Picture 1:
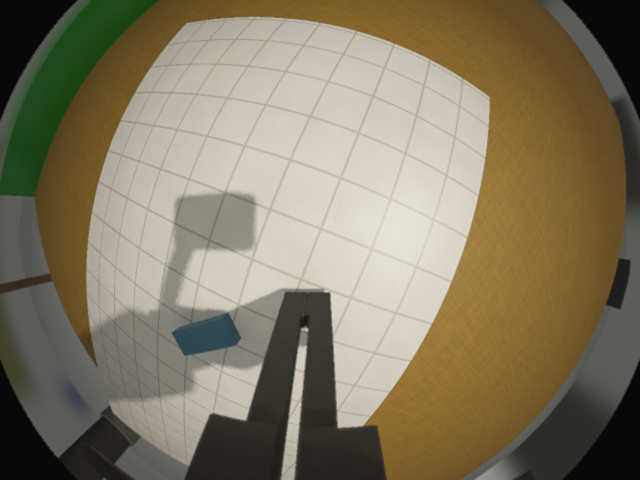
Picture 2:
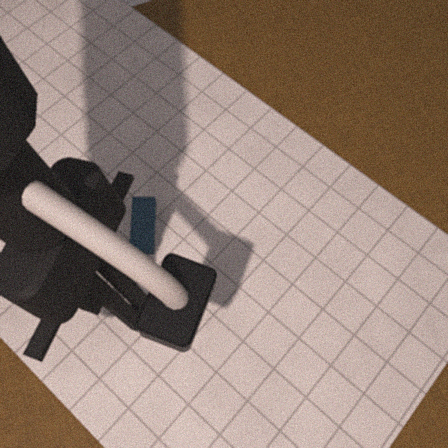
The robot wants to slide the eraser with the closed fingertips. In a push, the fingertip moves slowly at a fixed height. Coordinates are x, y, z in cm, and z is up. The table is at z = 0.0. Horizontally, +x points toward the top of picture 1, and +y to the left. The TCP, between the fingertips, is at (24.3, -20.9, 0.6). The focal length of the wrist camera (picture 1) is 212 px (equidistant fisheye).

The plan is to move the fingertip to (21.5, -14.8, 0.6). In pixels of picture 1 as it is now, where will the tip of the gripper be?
(221, 330)

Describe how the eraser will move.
It slides along with almost no turn.

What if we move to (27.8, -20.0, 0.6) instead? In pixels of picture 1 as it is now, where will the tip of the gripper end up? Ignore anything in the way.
(292, 241)

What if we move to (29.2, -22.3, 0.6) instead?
(331, 217)

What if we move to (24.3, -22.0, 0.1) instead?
(326, 296)
